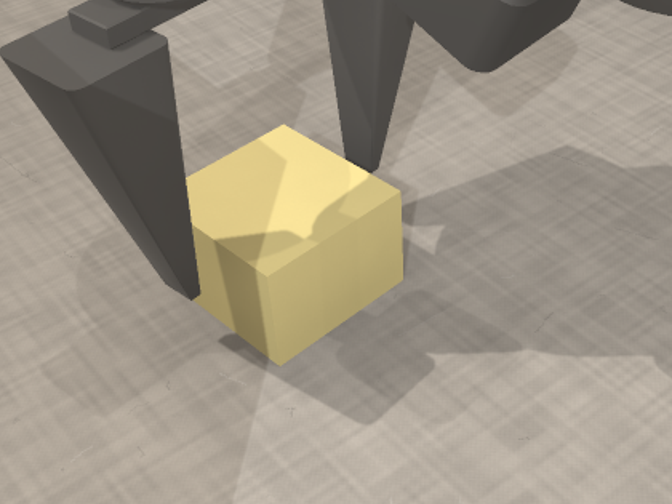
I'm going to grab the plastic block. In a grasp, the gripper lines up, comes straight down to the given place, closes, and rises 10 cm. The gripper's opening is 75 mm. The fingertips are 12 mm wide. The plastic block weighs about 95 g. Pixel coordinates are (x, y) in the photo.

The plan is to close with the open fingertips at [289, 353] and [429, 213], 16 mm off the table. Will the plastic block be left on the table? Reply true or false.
true
